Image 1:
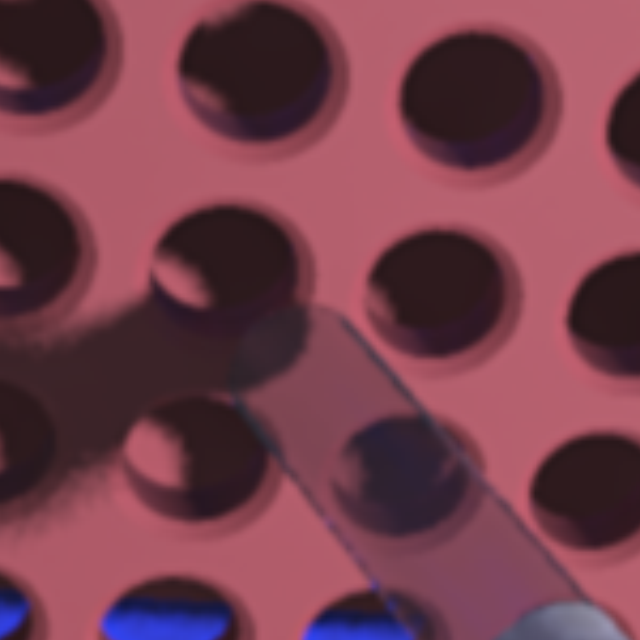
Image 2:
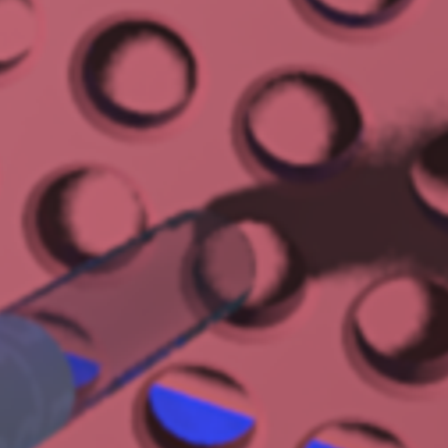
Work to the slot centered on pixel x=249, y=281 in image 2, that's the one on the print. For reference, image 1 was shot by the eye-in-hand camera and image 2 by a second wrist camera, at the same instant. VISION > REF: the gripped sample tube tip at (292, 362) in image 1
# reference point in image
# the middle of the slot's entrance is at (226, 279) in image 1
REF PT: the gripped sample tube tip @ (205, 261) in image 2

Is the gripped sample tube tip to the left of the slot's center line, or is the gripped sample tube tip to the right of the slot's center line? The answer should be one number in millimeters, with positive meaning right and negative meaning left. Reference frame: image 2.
-5.2
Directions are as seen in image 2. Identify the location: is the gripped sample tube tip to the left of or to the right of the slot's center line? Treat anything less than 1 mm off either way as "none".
Left
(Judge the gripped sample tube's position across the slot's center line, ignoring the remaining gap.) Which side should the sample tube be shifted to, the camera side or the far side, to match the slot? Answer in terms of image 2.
The far side, 4.4 mm.
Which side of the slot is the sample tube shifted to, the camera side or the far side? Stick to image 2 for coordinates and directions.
The camera side, 4.4 mm.
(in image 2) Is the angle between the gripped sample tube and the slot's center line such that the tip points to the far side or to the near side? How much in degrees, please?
Far side, 4°
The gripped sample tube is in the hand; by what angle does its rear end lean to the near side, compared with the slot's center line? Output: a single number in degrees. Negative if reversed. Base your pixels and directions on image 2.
4
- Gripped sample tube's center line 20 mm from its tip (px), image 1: (385, 477)
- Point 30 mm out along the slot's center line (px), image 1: (254, 434)
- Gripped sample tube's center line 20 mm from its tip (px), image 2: (135, 304)
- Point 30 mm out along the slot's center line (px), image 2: (228, 391)
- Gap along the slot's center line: 8.0 mm
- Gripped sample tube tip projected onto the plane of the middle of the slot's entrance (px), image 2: (211, 235)
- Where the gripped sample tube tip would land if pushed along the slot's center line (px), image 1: (283, 323)
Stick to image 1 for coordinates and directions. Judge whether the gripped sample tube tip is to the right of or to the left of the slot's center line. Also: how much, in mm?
Right, 4.2 mm
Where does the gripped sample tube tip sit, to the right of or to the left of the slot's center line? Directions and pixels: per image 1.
Right
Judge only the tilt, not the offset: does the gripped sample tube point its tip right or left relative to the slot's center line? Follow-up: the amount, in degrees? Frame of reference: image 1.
Left, 16°
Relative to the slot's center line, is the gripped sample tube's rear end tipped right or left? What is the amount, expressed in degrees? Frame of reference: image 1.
Right, 16°
